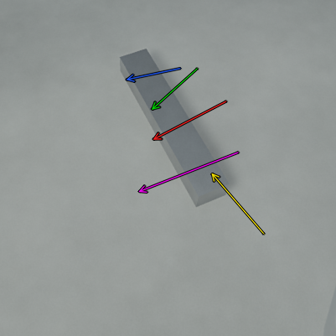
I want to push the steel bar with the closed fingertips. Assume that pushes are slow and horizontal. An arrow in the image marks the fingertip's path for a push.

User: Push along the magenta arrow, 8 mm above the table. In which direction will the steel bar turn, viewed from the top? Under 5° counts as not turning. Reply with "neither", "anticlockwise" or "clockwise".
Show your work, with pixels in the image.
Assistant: The push goes from (238, 152) to (139, 191).
In the image, it goes mostly left.
The center of mass is at (169, 121).
The push's line passes below the center of mass.
Pushing left, below the center of mass, turns it clockwise.
Answer: clockwise
